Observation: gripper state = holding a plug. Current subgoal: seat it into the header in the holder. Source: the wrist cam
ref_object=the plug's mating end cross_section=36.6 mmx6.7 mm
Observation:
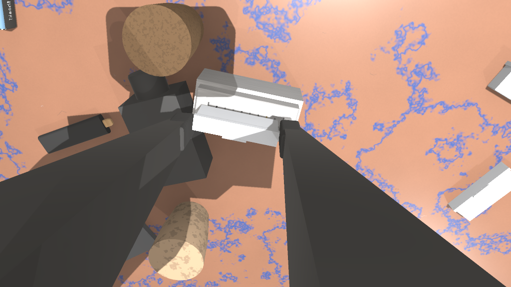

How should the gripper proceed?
Shift the plug 3 mm right and 1 mm to the near side. Then slide it straight in.
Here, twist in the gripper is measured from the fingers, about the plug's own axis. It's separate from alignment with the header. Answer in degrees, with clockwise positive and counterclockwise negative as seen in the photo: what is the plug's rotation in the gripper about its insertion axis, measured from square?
+8°
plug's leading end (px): [238, 118]
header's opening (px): [245, 116]
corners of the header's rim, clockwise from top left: [208, 101], [284, 117], [280, 131], [205, 116]
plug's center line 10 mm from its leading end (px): [236, 127]
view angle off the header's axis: 22°
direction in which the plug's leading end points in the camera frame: [0.06, -0.45, 0.89]
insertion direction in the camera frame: [0.06, -0.45, 0.89]
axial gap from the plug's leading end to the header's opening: 2 mm
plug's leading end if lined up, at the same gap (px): [244, 118]
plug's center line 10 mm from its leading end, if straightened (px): [236, 127]
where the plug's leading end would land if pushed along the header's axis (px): [239, 117]
